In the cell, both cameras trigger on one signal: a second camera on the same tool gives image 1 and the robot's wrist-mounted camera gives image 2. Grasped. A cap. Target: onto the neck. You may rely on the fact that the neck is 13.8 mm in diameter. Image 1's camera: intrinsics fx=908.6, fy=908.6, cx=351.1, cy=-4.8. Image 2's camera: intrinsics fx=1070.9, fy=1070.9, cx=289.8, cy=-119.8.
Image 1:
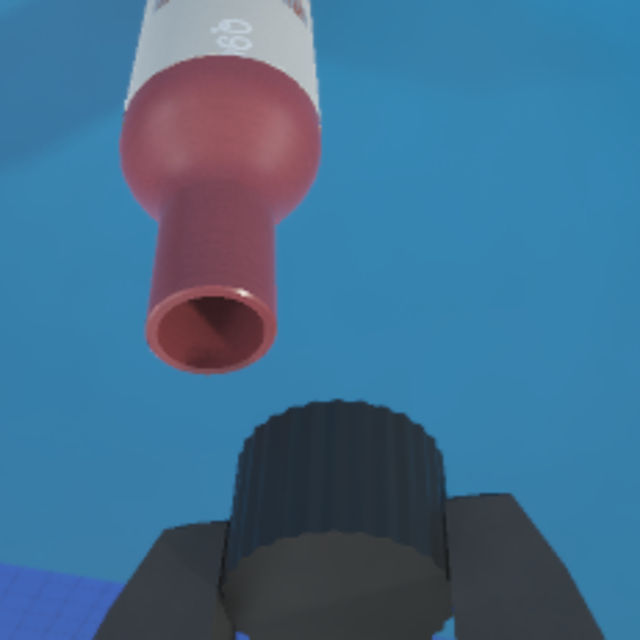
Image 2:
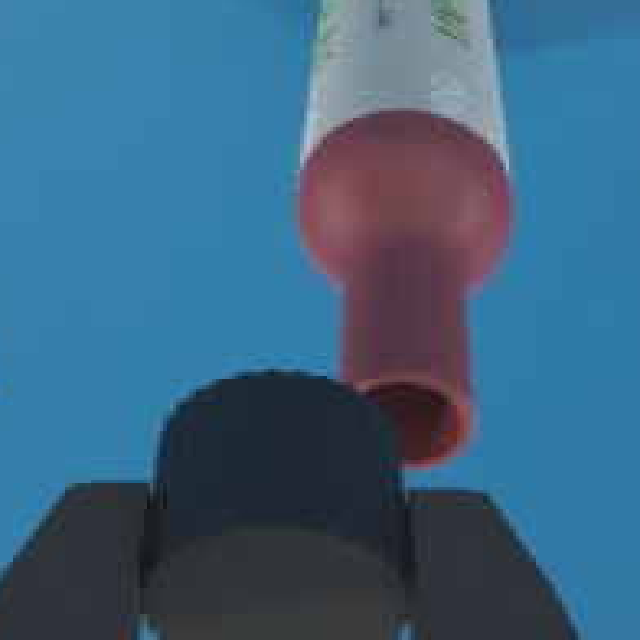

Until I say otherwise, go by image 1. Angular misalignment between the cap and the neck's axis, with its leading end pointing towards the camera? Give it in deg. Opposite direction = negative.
-2.3
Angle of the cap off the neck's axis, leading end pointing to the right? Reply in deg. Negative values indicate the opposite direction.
+5.6
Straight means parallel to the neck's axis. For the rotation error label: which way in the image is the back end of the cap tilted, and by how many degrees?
Left, 5.6°
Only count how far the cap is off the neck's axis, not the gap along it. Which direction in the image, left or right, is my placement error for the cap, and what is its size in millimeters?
Right, 13.0 mm
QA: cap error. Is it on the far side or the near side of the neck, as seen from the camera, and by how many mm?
Far side, 6.9 mm
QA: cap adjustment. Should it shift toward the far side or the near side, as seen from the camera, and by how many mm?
Near side, 6.9 mm
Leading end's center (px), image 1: (341, 468)
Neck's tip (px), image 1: (211, 333)
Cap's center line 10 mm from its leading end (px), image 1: (338, 572)
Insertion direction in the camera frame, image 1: [-0.09, -0.51, 0.86]
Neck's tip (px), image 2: (404, 423)
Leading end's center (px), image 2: (279, 449)
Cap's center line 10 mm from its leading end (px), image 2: (276, 571)
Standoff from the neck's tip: 11.4 mm
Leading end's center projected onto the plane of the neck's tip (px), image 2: (291, 342)
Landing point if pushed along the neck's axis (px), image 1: (333, 370)
